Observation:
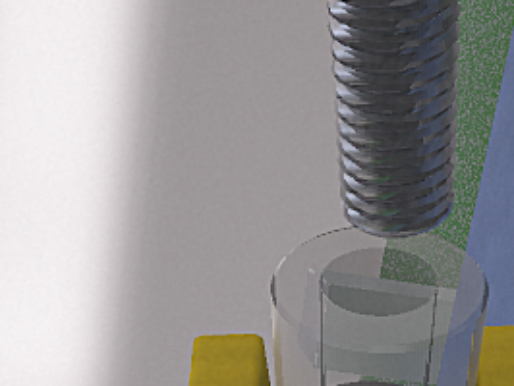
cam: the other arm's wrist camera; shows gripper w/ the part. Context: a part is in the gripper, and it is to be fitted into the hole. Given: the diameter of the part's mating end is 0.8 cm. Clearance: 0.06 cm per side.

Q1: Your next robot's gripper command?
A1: Tilt the part's back end 4° right and 5° away from the camera, pivoting on its tip. Move the part 1.1 mm left and 2.1 mm away from the camera. Then guide it straight in.
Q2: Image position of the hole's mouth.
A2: (379, 280)
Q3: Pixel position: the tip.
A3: (397, 206)
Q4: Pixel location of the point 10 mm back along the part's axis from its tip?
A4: (394, 71)
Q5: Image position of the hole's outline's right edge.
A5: (438, 282)
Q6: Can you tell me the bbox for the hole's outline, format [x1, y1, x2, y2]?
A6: [320, 248, 438, 316]
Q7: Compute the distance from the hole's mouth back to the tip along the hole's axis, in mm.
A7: 7.7 mm
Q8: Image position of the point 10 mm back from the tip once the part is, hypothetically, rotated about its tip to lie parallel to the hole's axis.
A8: (405, 65)
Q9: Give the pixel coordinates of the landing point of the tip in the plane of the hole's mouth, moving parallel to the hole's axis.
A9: (392, 296)
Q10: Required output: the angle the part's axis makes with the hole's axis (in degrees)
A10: 6°
